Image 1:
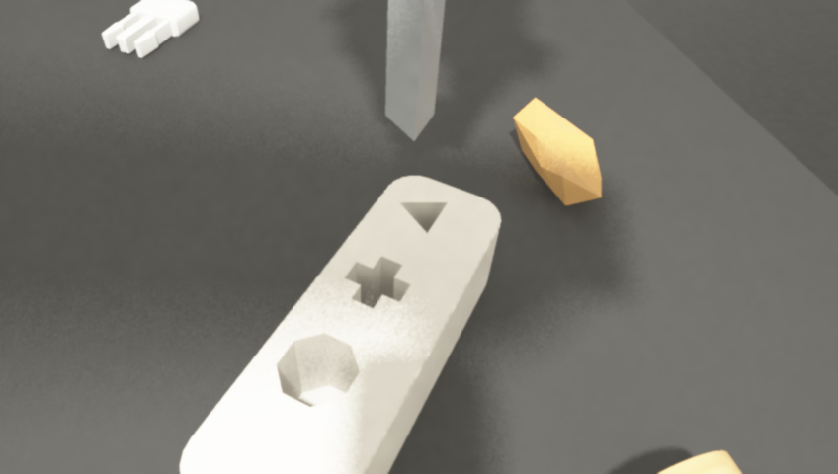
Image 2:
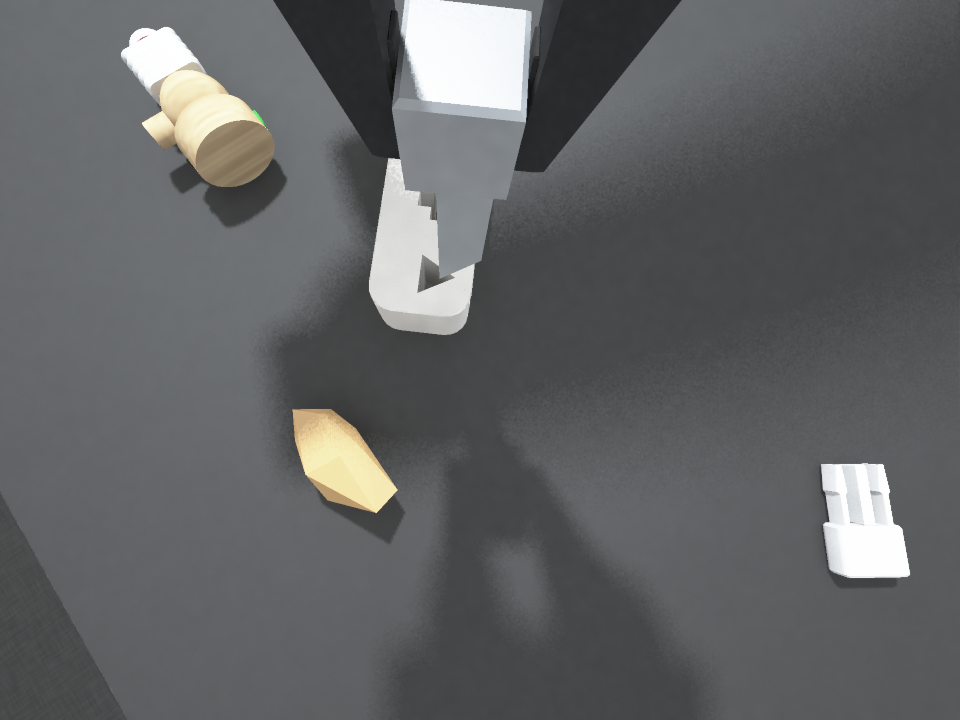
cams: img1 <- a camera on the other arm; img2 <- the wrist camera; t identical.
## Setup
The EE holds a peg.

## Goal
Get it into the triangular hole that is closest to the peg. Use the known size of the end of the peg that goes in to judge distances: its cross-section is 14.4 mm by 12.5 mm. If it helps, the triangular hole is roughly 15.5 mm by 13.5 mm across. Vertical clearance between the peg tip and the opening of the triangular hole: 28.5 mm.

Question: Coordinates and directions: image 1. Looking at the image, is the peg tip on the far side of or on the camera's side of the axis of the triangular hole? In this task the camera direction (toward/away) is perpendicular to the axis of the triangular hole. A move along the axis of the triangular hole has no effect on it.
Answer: Far side
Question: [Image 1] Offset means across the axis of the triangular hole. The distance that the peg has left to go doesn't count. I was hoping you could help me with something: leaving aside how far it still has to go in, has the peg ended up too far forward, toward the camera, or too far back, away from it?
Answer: back
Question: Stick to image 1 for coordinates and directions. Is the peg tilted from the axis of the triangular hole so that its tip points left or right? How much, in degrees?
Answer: 0.0 degrees
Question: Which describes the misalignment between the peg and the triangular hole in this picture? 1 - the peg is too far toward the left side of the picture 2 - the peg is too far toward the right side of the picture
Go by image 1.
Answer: 1
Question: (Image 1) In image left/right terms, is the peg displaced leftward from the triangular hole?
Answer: Yes
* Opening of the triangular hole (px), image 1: (424,212)
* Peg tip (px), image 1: (411,123)
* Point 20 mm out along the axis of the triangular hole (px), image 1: (429,164)
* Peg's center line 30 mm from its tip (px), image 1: (417,27)
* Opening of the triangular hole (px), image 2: (431,274)
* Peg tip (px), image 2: (454,258)
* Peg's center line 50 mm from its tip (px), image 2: (459,157)
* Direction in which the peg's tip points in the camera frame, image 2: [-0.06, 0.19, 0.98]
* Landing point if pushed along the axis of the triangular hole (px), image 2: (453,289)
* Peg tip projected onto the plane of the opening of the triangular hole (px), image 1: (406,194)
